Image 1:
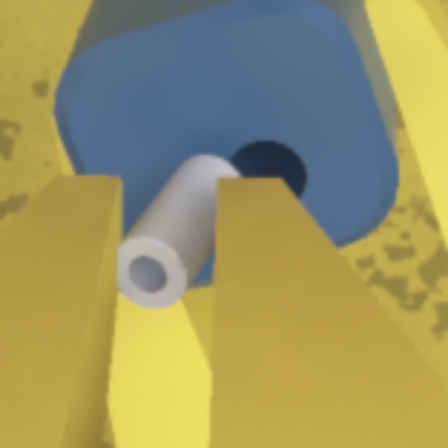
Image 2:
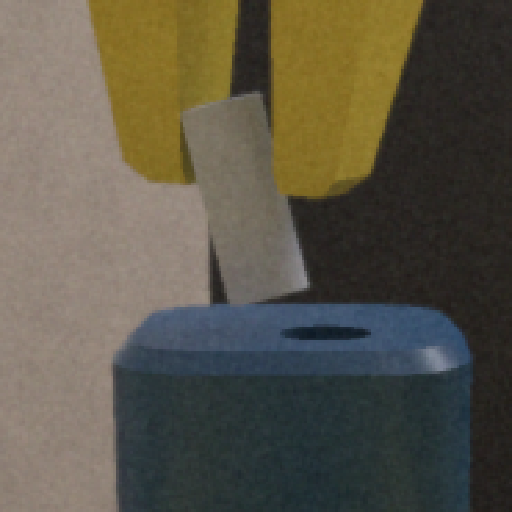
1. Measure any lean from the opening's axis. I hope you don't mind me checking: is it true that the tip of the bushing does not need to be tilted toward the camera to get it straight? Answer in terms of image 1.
Yes
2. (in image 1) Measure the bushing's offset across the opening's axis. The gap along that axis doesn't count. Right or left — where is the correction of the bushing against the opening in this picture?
Right
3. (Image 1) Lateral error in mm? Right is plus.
-5 mm
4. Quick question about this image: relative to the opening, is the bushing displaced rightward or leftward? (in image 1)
It's displaced leftward.
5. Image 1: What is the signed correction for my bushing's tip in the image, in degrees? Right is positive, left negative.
-14°
